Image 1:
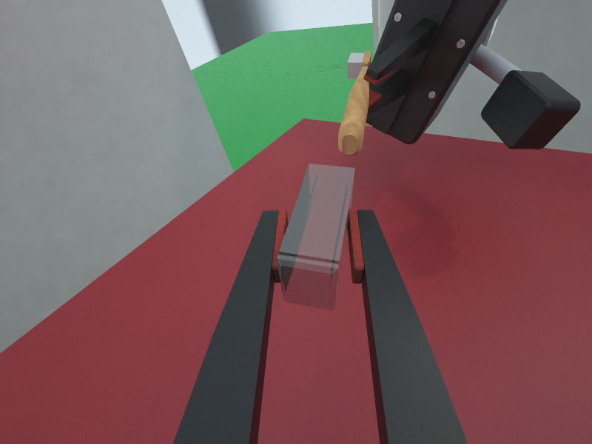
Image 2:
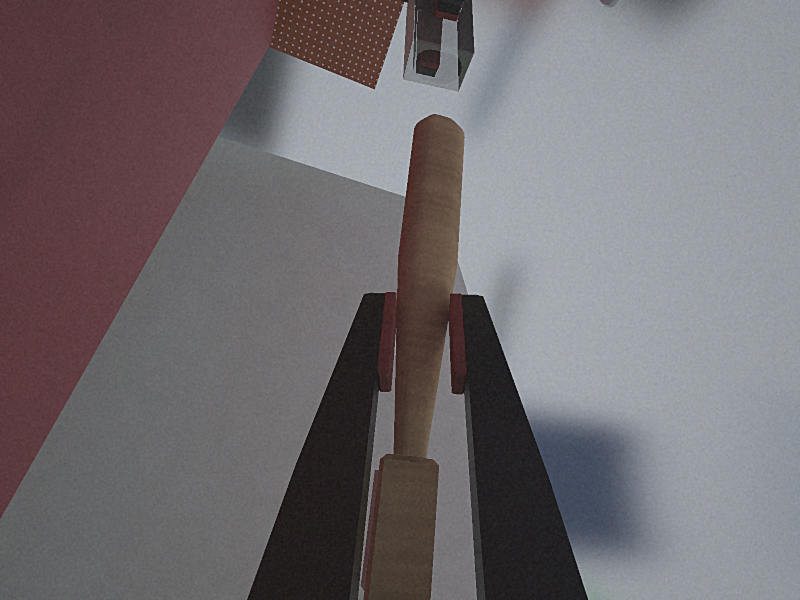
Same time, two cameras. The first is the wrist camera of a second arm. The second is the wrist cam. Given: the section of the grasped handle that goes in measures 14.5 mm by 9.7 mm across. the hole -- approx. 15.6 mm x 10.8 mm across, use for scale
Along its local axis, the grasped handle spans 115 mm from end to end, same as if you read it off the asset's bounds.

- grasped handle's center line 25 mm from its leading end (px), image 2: [433, 194]
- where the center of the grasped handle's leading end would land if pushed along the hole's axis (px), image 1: [340, 189]
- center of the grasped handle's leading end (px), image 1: [349, 145]
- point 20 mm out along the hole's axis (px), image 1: [339, 154]
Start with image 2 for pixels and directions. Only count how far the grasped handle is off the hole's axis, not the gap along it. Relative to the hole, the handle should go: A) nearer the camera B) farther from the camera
B
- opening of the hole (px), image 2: [437, 67]
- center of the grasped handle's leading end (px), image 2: [440, 123]
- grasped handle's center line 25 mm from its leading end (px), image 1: [355, 117]
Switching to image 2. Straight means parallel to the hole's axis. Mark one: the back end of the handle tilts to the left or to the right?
left
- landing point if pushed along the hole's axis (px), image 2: [440, 58]
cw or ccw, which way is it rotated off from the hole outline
cw
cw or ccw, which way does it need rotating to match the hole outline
ccw
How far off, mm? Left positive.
-1 mm
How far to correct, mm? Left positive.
1 mm
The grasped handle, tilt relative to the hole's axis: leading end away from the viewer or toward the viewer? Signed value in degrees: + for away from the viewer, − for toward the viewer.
1
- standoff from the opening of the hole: 27 mm
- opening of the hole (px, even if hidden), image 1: [331, 188]
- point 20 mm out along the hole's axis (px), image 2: [437, 114]
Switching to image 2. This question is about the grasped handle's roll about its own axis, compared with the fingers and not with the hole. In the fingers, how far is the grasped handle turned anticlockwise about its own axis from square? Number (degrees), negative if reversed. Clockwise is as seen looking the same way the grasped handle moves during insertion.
-17
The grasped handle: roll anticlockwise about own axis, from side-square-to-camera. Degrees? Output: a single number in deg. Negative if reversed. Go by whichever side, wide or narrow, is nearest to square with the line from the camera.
-16
